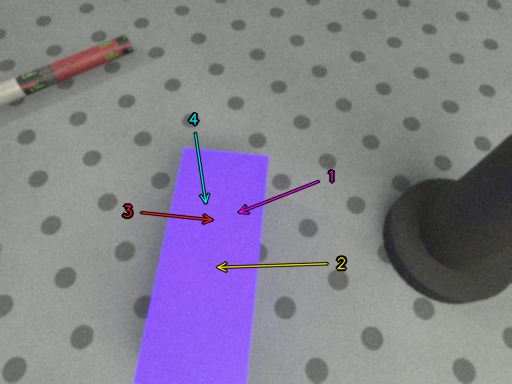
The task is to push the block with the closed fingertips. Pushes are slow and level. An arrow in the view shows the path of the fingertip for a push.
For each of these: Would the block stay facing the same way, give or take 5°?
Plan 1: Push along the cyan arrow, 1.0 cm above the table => Yes
